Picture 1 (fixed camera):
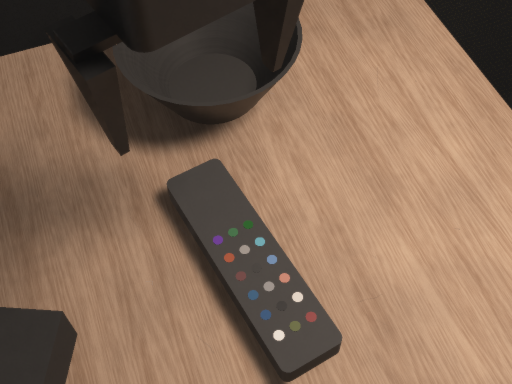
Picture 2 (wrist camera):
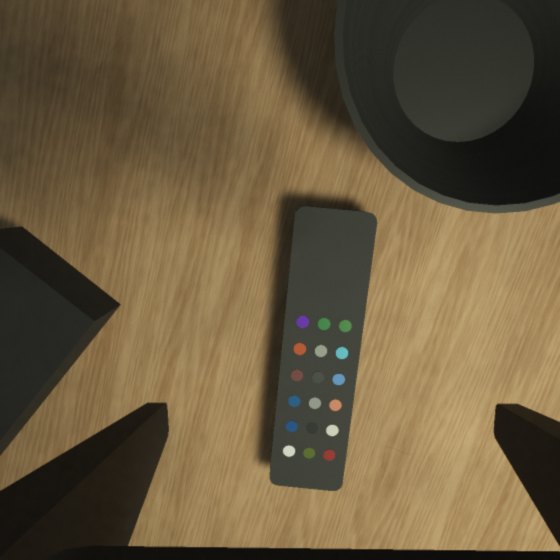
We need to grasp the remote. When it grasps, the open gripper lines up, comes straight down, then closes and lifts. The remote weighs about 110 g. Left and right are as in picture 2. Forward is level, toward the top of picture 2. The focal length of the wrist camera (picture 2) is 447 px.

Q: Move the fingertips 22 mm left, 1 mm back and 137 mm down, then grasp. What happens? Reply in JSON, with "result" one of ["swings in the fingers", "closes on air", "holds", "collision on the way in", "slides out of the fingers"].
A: {"result": "collision on the way in"}
